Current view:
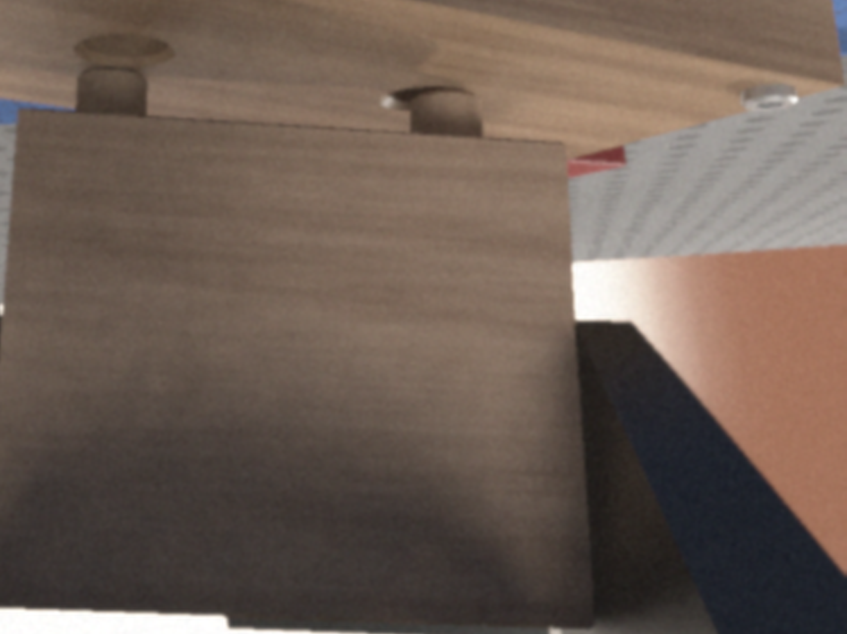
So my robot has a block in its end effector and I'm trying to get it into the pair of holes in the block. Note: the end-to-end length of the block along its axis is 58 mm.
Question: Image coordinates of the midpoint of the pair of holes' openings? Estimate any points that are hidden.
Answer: [284, 76]
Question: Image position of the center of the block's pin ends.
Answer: [280, 86]
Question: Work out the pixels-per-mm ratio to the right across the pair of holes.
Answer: 8.5
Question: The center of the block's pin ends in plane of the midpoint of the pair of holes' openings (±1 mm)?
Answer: Yes
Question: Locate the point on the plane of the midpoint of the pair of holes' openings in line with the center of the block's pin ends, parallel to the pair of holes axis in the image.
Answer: [280, 83]
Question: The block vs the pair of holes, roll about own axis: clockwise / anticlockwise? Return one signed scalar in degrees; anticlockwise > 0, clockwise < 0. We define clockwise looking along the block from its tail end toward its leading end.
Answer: 17
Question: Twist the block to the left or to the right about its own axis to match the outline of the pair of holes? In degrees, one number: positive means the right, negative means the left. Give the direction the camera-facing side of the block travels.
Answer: 17
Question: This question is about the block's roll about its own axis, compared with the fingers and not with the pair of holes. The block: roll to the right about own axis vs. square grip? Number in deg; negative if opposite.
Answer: 6
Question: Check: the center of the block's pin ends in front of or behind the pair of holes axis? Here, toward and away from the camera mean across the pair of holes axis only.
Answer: Behind
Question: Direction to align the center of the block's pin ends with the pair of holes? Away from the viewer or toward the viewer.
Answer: Toward
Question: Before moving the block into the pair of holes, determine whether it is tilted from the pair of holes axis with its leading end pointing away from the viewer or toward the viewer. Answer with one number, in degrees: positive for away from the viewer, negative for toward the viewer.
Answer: 0
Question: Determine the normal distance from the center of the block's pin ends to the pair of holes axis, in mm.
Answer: 2.6 mm
